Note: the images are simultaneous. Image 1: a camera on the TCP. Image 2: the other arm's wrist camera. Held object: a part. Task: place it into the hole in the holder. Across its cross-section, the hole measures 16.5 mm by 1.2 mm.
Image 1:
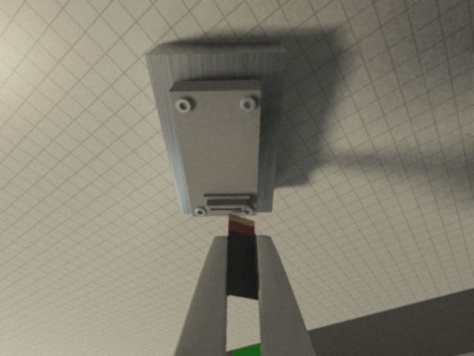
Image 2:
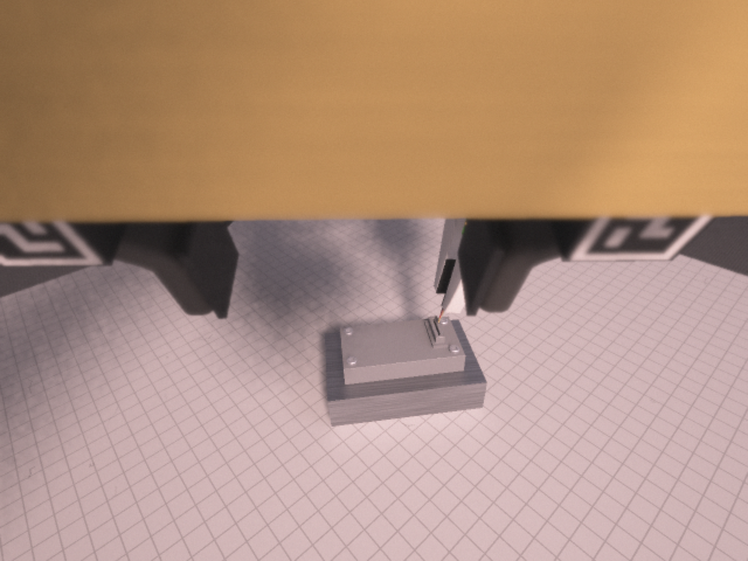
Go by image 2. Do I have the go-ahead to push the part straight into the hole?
No. Swing the part's back end 9 degrees left and 3 degrees towards the camera, pivoting on its tip. Turn it 30 degrees counterclockwise, as seen from its back end. Move the part 2.9 mm left and 9.4 mm towards the camera. Then push it straight in.
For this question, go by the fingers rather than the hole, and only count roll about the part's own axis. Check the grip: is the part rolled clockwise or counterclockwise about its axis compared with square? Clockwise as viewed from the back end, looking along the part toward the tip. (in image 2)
Clockwise
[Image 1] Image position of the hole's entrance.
(226, 209)
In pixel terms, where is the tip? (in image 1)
(241, 217)
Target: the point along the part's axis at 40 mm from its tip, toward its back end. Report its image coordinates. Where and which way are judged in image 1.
(242, 294)
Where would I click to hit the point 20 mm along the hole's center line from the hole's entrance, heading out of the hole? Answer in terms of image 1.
(224, 239)
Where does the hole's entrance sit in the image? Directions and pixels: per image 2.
(436, 326)
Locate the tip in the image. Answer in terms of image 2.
(441, 316)
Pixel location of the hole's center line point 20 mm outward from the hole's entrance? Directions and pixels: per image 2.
(437, 301)
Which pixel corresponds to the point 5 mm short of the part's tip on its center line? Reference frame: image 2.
(443, 310)
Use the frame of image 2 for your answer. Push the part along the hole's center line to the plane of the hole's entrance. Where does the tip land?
(441, 317)
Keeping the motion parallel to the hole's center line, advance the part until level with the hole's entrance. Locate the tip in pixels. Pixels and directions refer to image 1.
(241, 216)
